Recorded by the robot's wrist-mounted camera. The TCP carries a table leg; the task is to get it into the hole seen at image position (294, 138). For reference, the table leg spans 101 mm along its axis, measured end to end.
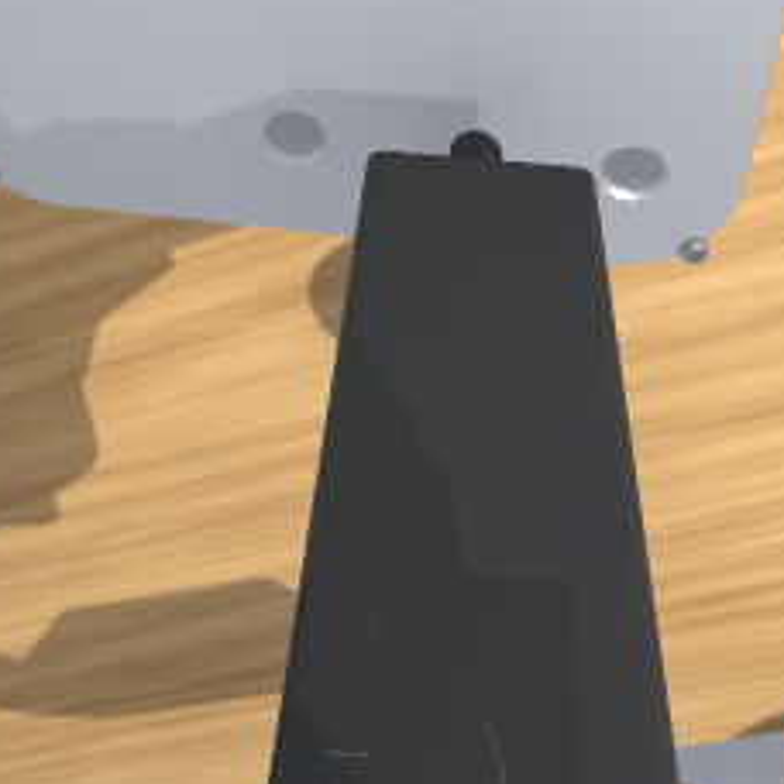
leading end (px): (475, 153)
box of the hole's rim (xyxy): [266, 115, 322, 161]
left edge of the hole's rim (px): (265, 134)
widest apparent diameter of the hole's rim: 58 px
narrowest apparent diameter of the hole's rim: 44 px
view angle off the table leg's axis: 33°
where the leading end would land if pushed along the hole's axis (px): (475, 138)
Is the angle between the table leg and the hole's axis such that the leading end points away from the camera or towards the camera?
away
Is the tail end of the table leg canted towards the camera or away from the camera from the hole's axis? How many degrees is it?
towards, 11°
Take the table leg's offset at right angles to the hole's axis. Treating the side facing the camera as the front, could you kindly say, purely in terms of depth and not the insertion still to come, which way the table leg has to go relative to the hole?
Toward the back
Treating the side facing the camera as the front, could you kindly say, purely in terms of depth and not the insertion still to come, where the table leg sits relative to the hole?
In front of it
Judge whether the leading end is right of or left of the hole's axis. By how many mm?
right, 27.2 mm
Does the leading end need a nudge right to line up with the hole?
no
